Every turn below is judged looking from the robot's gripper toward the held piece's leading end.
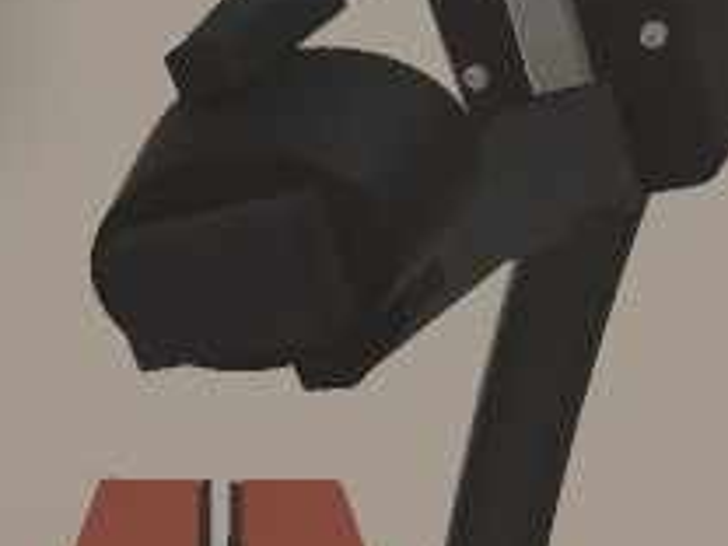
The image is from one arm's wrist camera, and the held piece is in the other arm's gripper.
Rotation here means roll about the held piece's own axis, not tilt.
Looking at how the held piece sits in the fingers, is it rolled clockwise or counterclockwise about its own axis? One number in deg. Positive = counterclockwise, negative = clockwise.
3
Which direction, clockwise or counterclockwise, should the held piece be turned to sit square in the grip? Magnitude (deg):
clockwise, 3 degrees
